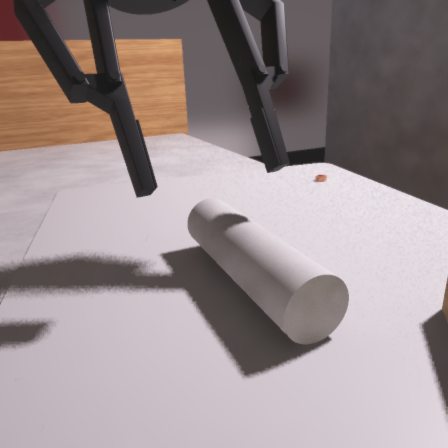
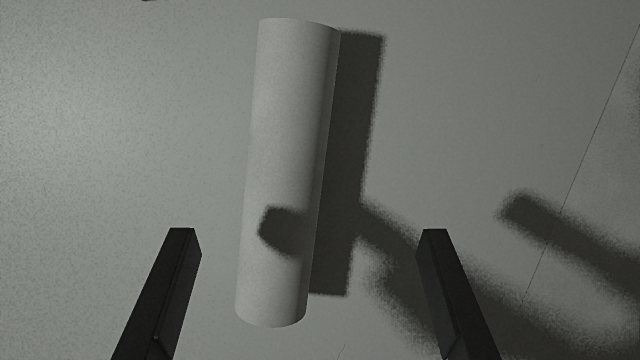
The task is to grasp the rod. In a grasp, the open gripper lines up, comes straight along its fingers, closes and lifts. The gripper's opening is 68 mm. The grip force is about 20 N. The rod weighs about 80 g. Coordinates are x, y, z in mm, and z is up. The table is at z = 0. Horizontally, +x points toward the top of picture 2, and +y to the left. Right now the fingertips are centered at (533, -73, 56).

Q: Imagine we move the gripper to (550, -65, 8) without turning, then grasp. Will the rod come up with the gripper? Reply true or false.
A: true

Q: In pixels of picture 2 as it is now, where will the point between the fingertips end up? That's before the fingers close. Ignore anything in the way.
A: (291, 165)

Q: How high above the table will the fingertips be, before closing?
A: 8 mm
